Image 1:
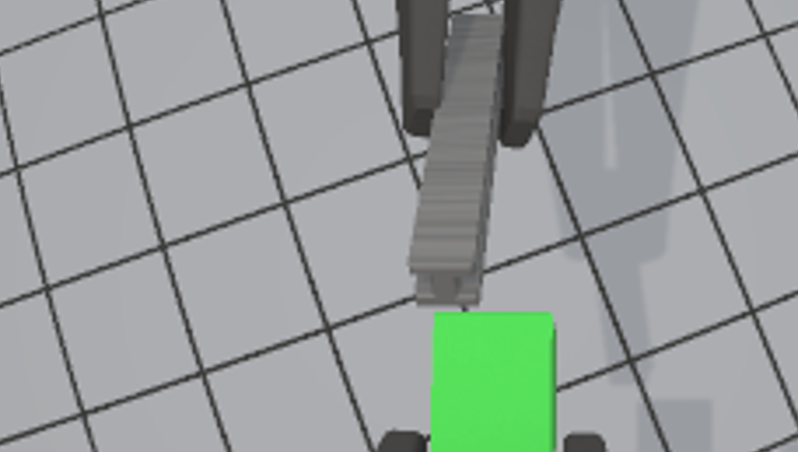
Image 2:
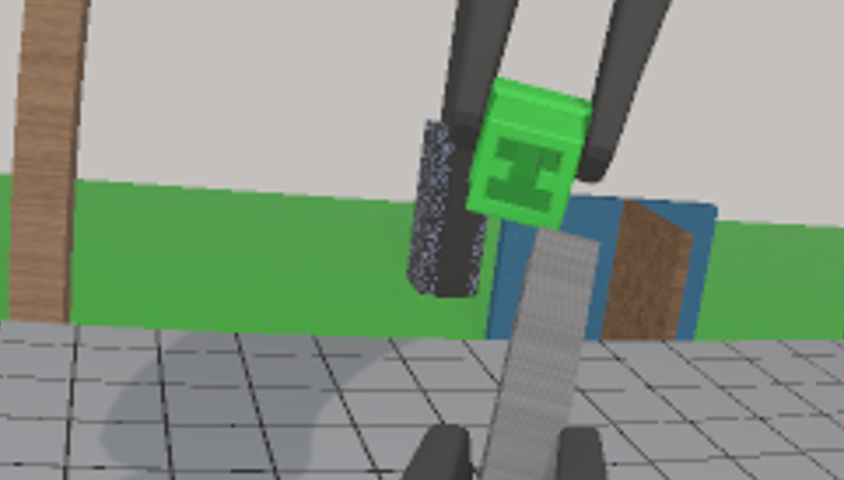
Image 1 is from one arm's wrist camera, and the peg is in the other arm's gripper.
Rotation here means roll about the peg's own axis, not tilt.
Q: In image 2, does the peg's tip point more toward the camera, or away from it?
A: away
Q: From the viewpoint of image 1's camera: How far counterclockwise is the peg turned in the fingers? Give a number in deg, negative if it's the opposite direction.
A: 15
